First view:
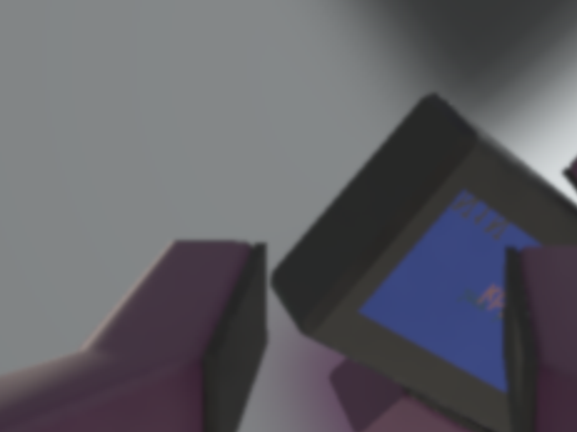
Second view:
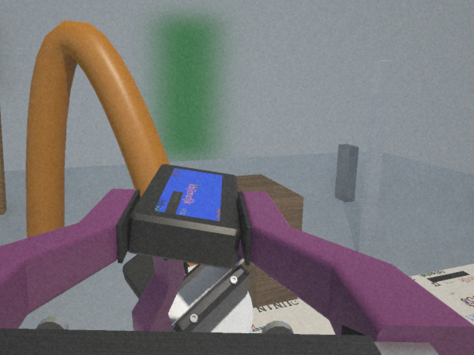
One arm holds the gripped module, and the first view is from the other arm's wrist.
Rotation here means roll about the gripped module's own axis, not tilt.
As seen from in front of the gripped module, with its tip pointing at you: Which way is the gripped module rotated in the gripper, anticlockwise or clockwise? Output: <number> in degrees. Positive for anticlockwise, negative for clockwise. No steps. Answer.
7.2
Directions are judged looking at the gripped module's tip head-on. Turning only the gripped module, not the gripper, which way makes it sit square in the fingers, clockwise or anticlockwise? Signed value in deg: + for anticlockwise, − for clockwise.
-7.2
